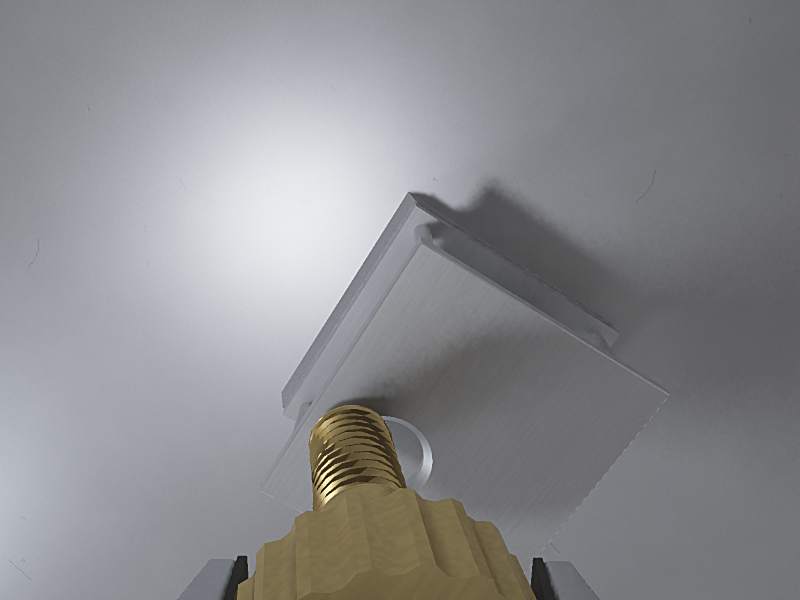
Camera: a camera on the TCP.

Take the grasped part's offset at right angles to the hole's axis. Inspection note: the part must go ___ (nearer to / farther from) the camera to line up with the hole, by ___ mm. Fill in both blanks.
Farther from, 6.6 mm
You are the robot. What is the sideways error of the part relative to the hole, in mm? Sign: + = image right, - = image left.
-8.1 mm
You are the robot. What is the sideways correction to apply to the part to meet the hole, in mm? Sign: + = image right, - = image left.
+8.1 mm
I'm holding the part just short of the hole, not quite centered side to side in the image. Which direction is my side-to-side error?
Leftward.
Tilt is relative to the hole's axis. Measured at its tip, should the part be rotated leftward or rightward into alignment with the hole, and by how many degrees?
Rightward, 8°
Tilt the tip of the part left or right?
Right
